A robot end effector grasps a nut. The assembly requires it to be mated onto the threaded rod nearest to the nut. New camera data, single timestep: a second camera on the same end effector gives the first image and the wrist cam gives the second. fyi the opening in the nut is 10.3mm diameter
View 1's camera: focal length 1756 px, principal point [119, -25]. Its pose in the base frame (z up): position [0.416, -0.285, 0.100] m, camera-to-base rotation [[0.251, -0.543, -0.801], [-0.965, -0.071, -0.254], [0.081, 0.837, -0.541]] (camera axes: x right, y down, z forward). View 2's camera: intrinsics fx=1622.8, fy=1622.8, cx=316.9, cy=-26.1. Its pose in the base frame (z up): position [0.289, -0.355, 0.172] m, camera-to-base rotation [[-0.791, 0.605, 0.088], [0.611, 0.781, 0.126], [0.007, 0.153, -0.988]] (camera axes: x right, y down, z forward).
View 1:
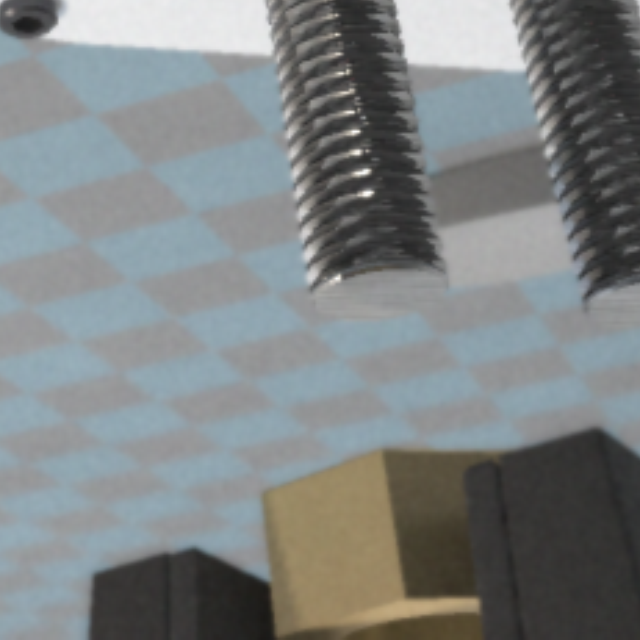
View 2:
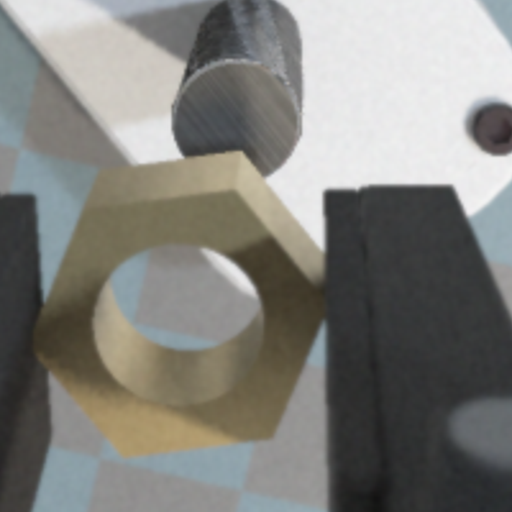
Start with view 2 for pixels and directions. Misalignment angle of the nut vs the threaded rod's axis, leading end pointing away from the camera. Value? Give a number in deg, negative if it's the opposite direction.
-1.0
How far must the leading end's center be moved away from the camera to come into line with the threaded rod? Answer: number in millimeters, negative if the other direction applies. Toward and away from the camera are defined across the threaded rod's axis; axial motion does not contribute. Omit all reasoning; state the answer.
-6.8
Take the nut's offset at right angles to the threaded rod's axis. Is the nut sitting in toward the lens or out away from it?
out
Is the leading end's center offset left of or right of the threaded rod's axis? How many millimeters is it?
Left, 1.2 mm
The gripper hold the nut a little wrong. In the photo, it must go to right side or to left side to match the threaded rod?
Right side
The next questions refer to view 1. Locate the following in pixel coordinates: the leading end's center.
[403, 491]
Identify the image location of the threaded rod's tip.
[380, 296]
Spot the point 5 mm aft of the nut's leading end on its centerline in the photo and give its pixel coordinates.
[416, 574]
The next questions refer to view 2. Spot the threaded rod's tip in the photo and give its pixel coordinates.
[236, 123]
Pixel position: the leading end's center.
[188, 275]
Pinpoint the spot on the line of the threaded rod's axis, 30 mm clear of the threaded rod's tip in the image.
[213, 254]
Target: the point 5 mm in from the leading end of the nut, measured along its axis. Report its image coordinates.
[183, 304]
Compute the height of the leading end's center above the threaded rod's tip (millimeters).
15.3 mm
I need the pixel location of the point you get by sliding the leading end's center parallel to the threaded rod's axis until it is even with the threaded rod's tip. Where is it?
[203, 207]
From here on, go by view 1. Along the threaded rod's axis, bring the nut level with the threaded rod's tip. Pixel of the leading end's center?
[363, 259]
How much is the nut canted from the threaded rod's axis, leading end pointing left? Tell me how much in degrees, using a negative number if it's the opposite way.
-0.4
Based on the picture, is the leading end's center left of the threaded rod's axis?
Yes
